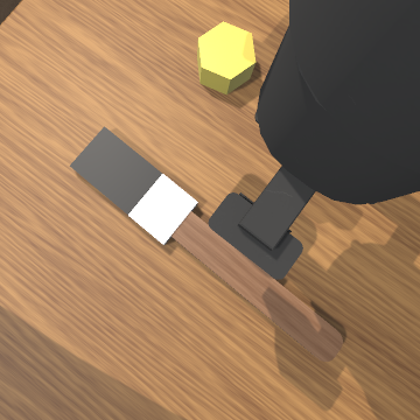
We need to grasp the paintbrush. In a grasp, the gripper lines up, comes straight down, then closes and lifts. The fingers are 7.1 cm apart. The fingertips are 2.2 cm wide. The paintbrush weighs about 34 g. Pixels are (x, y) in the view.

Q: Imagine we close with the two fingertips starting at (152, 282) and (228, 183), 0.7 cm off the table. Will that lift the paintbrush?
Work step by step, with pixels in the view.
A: Way in: clear.
The fingers overlap it by 0.6 cm from their tips.
Width at the pads: 3.0 cm
Once gripped, the pads press on it head-on.
Weight: about 34 g
Center of mass: (191, 232), 0.3 cm horizontally from the middle of where it's gripped
The pads can hold that.
Answer: Yes.
